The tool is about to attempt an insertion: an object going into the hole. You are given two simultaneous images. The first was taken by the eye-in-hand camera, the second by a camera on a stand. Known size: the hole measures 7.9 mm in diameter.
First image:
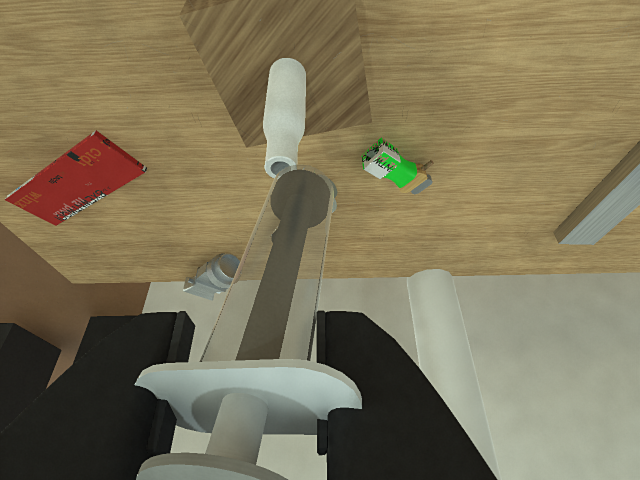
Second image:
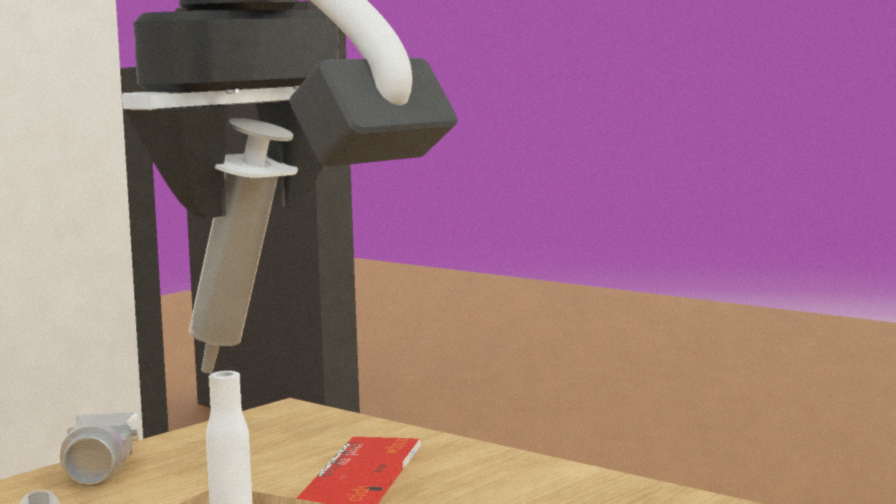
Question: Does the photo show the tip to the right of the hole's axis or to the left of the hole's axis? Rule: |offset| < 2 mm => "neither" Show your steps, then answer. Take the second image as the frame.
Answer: Tip at [206, 371], hole at [224, 374]
Gap along the axis ≈ 4.0 mm
Pushed straight in, it lands at [207, 380]
Its miss has a component of 17.0 px to the left
Scale that way ≈ 2.4 px/mm
Offset = 17.0 / 2.4 = 7.1 mm
Answer: left
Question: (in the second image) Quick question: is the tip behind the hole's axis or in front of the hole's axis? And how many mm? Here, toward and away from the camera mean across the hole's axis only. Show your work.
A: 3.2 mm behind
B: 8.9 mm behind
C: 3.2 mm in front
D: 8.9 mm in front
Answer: The second image: tip at [206, 371], hole at [224, 374]
The first image: tip at [308, 170], hole at [280, 168]
Let g be the gap along the axis, d the offset away from the second image's camera, and s the offset to the right in the second image
s ≈ -7.1 mm
In the second image it looks 1.9 mm out along the axis: 0.97 g + 0.23 d = 1.9
In the first image it looks 10.5 mm across the axis (right is positive): -0.48 d - 0.88 s = 10.5
Solving: g = 4.1 mm, d = -8.9 mm
Answer: D
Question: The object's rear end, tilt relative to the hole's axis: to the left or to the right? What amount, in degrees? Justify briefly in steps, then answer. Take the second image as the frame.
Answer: Tip at [206, 371]
50 mm back along its center line: [231, 259]
If it were straight, that would be at [200, 253]
The difference has a component of 31.0 px to the right
At about 2.46 px/mm, that's 31.0 / 2.46 = 12.6 mm
Its rear end leans asin(12.6 / 50) = 15° that way, so its tip points to the left
Answer: 15° right
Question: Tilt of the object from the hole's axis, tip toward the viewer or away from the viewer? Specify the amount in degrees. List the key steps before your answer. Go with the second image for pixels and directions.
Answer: If it were straight, the object would be seen about 77° from end-on
It's seen about 69° from end-on
Its rear end leans 77 - 69 = 8° toward the viewer, so its tip points away from the viewer
Answer: 8° away
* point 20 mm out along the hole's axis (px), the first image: [277, 208]
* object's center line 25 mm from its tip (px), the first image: [298, 207]
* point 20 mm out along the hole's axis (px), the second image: [221, 328]
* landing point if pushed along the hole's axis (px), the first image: [308, 163]
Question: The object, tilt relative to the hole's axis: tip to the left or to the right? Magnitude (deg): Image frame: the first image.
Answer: 8° right
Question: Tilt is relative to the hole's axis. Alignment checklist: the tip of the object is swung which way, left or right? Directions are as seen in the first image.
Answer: right
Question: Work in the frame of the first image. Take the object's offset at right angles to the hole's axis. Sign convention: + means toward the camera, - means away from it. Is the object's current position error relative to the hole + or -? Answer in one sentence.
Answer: The error is +.
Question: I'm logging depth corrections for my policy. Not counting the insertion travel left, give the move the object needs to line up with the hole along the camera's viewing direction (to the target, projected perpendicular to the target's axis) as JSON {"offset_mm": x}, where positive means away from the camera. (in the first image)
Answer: {"offset_mm": 3.8}
